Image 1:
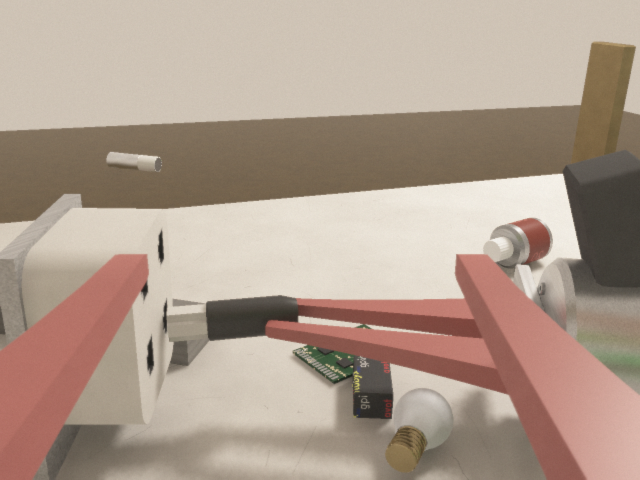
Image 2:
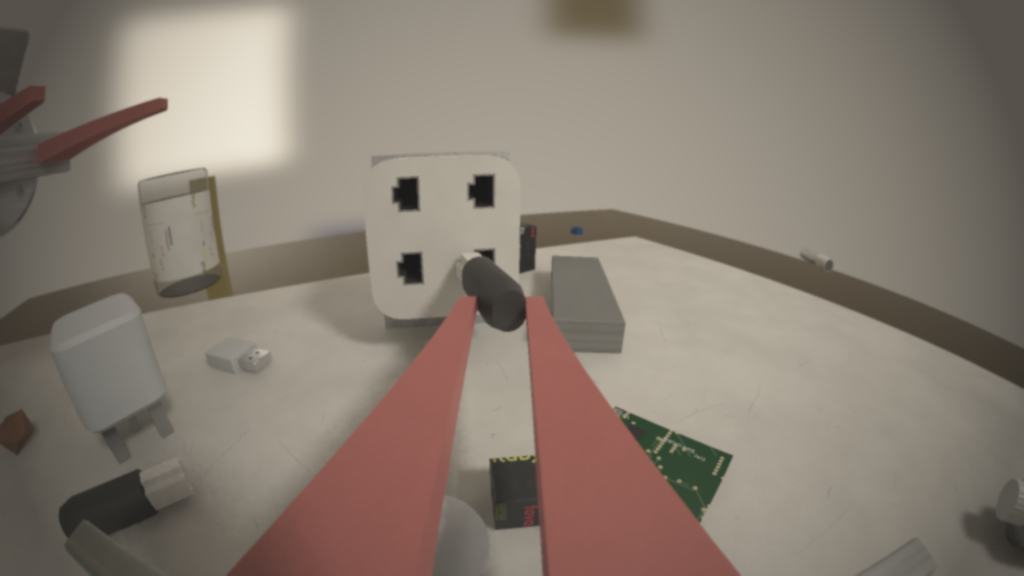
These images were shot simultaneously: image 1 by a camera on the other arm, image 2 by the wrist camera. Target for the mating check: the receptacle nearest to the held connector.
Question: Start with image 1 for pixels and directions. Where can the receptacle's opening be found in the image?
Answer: (166, 316)

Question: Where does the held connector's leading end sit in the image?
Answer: (168, 324)

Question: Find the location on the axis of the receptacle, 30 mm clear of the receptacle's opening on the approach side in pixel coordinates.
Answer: (242, 317)

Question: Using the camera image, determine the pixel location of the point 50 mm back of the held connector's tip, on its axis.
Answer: (296, 313)

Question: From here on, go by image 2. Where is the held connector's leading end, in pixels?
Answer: (469, 267)

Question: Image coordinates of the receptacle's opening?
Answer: (484, 264)

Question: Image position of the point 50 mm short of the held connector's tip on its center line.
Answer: (509, 311)

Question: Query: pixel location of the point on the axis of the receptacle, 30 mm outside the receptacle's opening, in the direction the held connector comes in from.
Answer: (496, 290)

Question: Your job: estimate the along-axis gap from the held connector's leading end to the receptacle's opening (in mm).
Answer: 1.9 mm

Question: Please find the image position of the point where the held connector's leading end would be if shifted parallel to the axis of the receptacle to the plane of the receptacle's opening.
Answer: (469, 265)

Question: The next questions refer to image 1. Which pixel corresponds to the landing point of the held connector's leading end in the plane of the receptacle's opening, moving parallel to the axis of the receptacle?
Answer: (163, 324)

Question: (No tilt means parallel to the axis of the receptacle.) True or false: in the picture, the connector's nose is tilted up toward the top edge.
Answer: False

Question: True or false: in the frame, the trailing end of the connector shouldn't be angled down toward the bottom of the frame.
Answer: False

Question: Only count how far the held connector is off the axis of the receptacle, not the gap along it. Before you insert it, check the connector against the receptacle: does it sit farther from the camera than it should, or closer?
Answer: Closer

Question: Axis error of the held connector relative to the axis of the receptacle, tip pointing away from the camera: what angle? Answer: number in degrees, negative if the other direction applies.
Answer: -6

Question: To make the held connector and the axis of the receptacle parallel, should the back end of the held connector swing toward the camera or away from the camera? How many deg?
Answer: toward, 6 deg

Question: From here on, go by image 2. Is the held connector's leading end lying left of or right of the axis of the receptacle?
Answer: left
